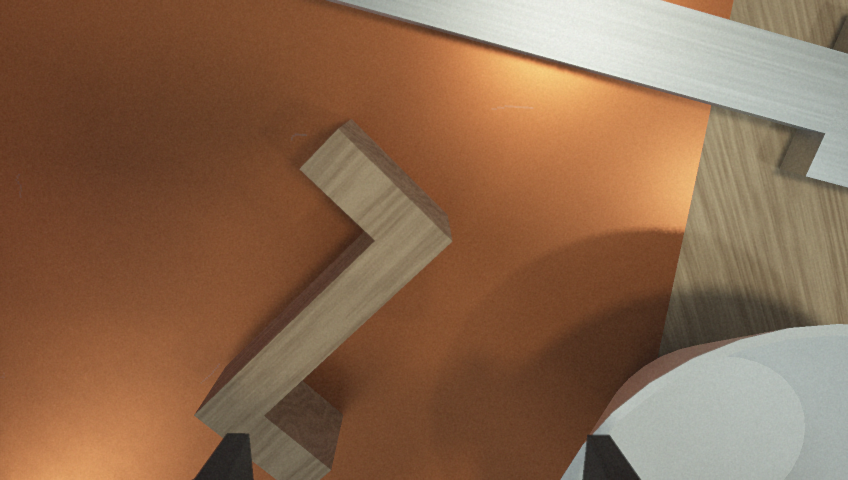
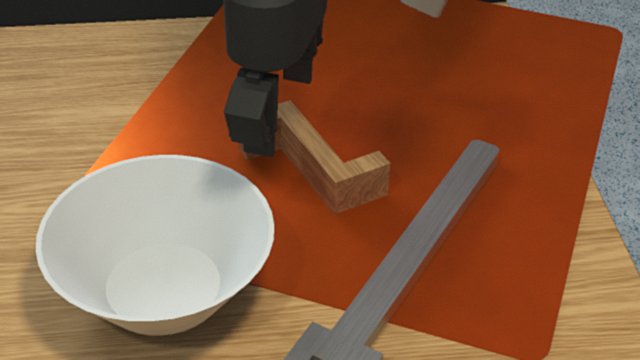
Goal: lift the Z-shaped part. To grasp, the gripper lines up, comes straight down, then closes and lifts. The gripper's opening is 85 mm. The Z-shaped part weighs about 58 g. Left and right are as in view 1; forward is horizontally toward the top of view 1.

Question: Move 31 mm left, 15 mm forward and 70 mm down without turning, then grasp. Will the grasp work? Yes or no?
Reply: Yes

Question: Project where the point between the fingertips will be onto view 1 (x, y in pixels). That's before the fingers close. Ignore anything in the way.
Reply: [335, 306]

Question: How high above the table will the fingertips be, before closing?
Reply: 10 mm

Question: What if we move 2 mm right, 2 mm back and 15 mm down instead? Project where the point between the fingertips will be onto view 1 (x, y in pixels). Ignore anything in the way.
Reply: [427, 438]
